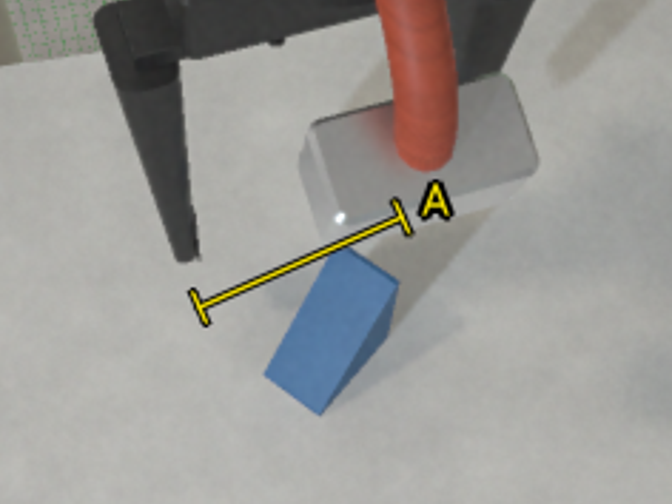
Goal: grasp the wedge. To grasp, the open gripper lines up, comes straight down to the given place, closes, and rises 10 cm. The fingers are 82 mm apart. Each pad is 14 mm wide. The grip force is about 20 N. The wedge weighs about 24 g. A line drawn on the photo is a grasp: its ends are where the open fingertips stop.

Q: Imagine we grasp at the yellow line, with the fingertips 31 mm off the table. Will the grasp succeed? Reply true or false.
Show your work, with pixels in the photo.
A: Open fingertips: [199, 307] and [402, 217]
Way in: clear.
The fingers overlap it by 12 mm from their tips.
They meet a corner or a slope.
That's too steep for friction to hold.
Answer: false
